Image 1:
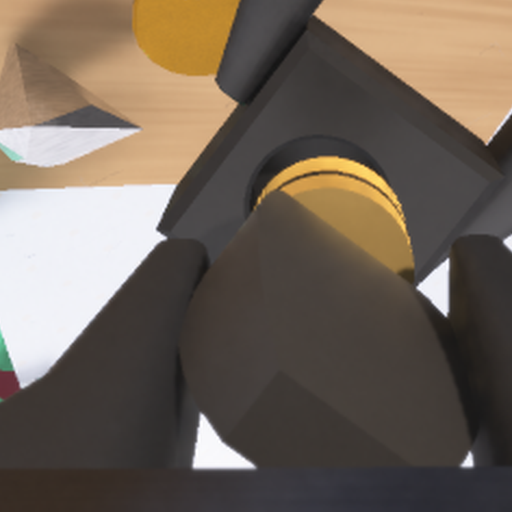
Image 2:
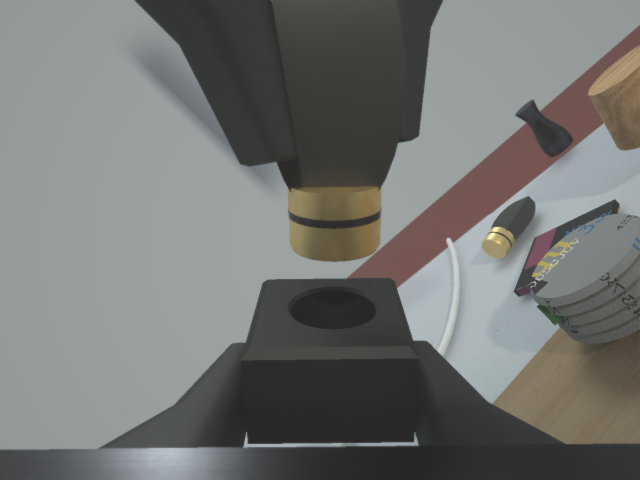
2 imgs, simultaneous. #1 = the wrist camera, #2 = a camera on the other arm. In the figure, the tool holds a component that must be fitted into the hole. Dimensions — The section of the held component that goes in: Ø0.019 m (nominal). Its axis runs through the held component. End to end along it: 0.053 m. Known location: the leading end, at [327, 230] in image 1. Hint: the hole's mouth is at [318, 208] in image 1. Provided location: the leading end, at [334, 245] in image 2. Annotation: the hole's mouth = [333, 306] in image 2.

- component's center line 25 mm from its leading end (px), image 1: [329, 313]
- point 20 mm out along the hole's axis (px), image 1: [318, 260]
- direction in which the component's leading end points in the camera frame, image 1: [0.03, -0.11, 0.99]
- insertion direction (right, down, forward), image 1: [0.03, -0.11, 0.99]
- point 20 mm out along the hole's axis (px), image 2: [332, 221]
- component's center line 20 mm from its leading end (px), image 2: [334, 150]
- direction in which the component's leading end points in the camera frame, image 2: [0.02, 0.94, 0.34]
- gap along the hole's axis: 15.5 mm
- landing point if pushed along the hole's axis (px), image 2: [335, 311]
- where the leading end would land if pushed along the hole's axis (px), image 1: [327, 192]
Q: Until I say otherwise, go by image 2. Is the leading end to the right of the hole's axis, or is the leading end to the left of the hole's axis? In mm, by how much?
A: 0.4 mm right
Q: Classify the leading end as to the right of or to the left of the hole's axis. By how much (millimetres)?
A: 0.4 mm right
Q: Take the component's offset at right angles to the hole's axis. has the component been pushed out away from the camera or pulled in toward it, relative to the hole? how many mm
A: pulled in toward the camera, 2.4 mm
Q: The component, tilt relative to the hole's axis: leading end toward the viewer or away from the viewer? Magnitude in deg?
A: 0°
